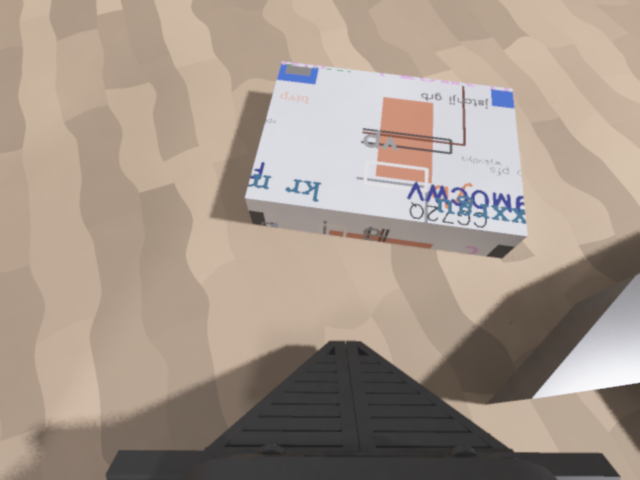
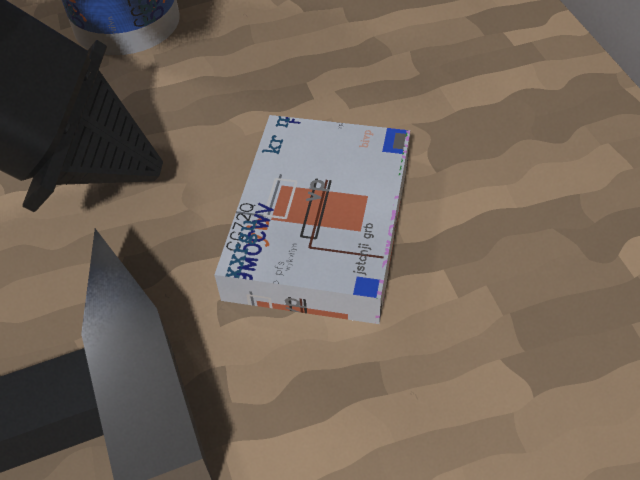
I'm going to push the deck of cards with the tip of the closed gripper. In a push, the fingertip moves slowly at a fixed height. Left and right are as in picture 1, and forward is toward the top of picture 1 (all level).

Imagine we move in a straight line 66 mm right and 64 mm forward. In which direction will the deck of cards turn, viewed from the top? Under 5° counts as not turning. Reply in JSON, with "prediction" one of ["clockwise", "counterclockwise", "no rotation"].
{"prediction": "counterclockwise"}
